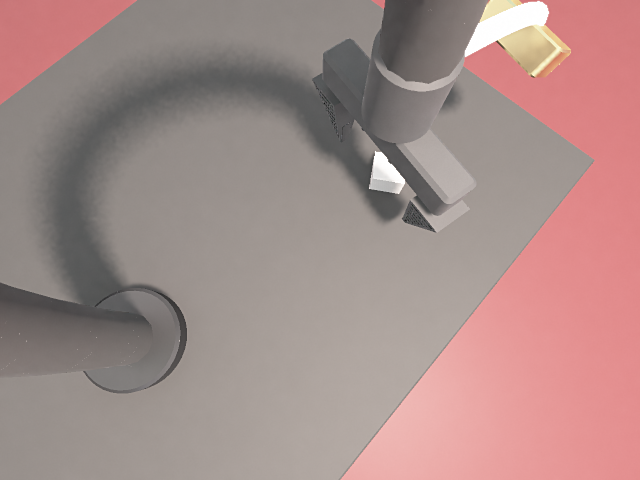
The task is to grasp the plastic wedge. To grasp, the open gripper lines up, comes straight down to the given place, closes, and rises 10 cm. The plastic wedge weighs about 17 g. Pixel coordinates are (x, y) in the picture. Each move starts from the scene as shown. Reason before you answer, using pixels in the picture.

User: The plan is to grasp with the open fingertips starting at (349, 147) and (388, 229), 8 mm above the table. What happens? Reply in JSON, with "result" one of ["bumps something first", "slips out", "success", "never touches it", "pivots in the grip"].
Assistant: Way in: clear.
The fingers overlap it by 18 mm from their tips.
They meet a corner or a slope.
That's too steep for friction to hold.
Answer: {"result": "slips out"}

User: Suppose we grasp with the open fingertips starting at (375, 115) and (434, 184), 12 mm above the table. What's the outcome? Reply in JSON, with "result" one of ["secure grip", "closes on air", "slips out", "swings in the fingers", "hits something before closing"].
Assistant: Way in: clear.
Between the pads: nothing. They close 5 mm short of it.
Answer: {"result": "closes on air"}
